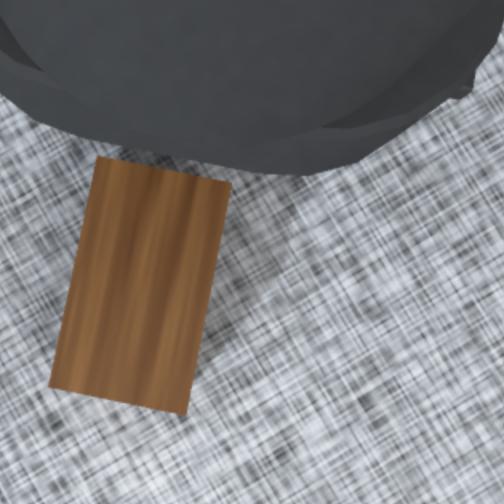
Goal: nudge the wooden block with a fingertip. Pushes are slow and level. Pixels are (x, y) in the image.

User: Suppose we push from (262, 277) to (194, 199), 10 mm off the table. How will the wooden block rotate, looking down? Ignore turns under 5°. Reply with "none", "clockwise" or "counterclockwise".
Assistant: counterclockwise
